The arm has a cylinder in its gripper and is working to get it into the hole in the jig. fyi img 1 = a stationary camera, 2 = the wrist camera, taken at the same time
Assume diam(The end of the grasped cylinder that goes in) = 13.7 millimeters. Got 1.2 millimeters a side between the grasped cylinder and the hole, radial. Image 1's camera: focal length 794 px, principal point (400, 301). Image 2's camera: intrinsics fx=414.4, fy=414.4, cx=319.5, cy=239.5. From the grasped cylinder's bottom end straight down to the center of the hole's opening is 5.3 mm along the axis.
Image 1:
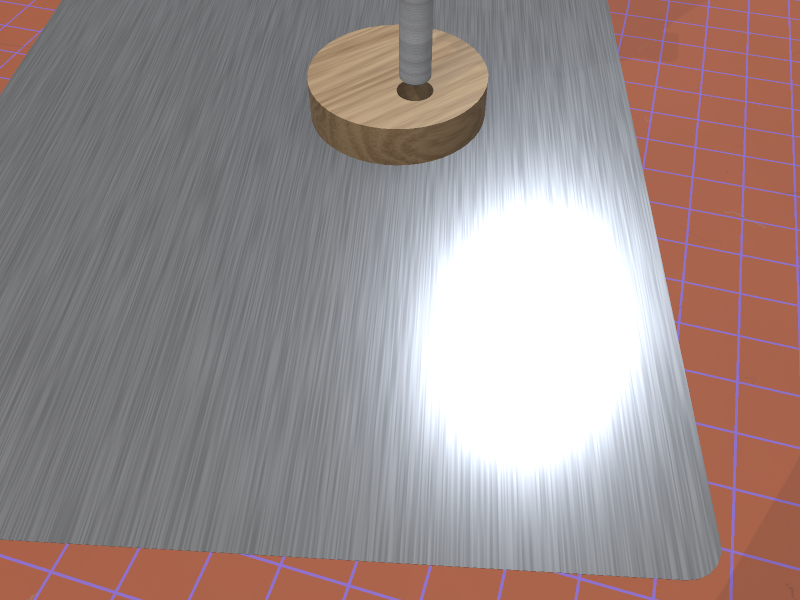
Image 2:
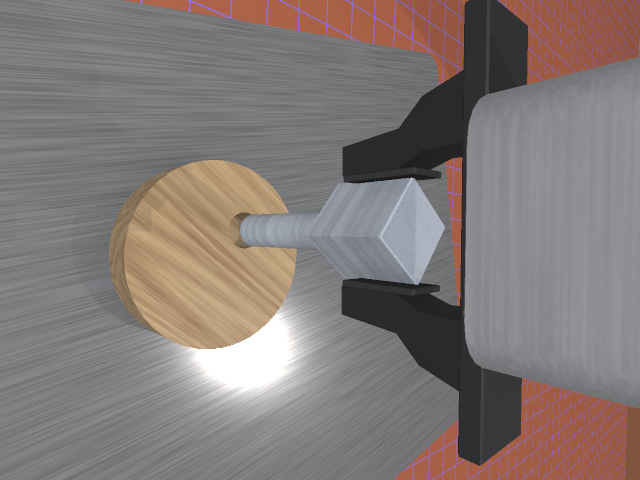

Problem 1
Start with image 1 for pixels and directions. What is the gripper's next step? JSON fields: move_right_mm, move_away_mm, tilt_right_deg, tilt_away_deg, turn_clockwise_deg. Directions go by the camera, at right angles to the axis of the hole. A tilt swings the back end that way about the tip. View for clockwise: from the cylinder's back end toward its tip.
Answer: {"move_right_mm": 0.0, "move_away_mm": 0.0, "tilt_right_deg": 0, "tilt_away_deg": 0, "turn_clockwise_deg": 0}
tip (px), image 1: (415, 79)
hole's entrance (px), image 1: (415, 90)
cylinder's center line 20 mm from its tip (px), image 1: (415, 37)
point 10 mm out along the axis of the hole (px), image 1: (415, 70)
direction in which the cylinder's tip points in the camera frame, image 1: [0.00, 0.65, 0.76]
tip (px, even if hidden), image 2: (251, 230)
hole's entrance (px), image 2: (244, 230)
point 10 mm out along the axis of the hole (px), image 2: (257, 230)
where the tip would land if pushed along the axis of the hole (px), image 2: (244, 230)
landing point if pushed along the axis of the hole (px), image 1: (415, 90)
